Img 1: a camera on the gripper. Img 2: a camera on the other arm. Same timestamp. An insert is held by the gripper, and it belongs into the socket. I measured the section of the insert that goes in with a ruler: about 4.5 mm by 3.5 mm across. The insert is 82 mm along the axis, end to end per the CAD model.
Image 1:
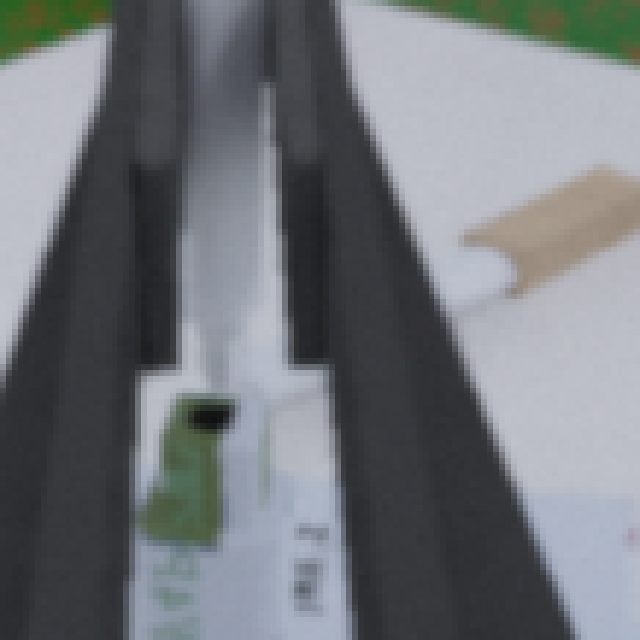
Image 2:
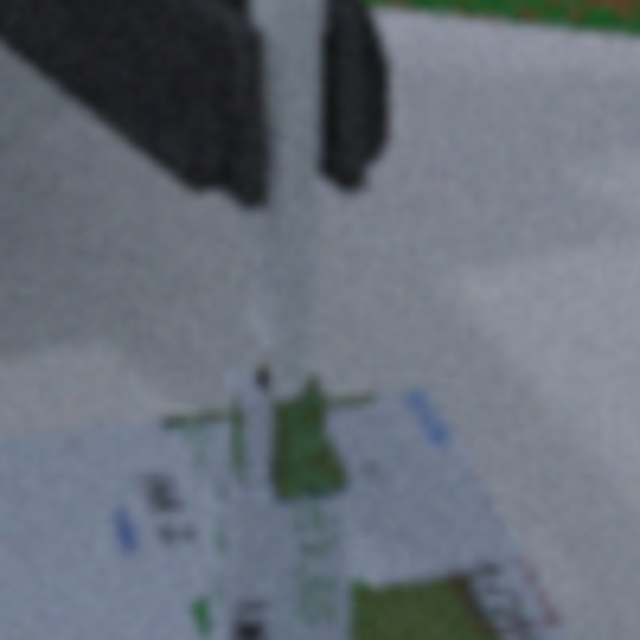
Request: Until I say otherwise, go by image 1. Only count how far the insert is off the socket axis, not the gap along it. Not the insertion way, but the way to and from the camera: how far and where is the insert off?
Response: 3.8 mm too far from the camera
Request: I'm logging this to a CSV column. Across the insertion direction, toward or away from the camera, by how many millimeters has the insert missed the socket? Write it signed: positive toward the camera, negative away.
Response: -3.8
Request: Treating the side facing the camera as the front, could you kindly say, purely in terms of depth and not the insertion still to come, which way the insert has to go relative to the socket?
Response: Toward the front
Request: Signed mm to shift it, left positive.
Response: 0.8 mm
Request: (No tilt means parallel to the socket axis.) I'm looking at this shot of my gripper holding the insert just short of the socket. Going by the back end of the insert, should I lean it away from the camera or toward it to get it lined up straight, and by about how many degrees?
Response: Toward the camera, 4°
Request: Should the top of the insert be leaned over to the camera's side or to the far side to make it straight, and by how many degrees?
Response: To the camera's side, 4 degrees.
